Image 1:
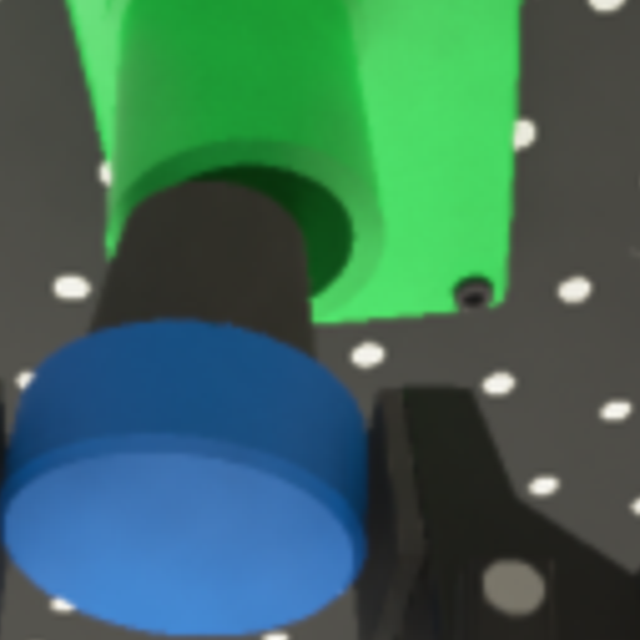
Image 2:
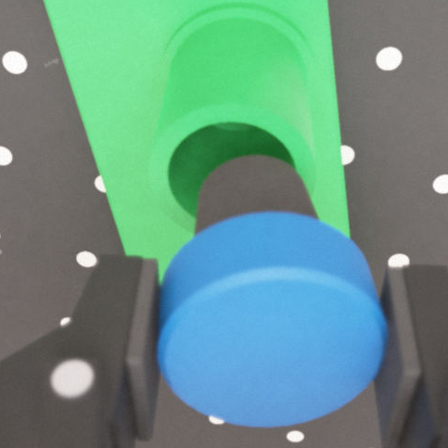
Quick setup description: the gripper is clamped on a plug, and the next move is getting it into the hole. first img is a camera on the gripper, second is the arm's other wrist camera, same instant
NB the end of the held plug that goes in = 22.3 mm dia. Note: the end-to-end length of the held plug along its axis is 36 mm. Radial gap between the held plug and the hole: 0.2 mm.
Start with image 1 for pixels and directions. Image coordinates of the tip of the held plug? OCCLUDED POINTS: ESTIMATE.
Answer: [212, 250]
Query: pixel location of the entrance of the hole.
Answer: [246, 245]
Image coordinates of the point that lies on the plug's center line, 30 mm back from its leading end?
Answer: [183, 498]
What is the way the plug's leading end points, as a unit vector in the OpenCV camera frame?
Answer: [0.14, -0.72, 0.68]
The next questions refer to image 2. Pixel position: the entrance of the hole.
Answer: [231, 177]
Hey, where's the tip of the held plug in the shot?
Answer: [252, 200]
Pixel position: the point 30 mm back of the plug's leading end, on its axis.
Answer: [269, 328]
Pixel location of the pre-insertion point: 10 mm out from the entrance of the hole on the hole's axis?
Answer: [229, 212]
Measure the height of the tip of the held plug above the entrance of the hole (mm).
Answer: 3.3 mm
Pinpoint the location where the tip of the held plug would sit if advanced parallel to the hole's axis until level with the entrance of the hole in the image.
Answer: [253, 189]
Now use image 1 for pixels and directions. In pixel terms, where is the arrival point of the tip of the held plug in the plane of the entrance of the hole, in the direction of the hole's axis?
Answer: [211, 227]
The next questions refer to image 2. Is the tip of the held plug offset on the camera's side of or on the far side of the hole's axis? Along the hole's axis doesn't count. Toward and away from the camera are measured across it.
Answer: far side
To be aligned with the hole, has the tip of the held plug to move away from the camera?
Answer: no
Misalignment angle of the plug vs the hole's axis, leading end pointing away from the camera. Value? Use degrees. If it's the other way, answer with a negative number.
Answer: 0
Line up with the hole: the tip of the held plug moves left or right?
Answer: left
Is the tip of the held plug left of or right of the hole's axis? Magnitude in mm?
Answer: right, 3.8 mm
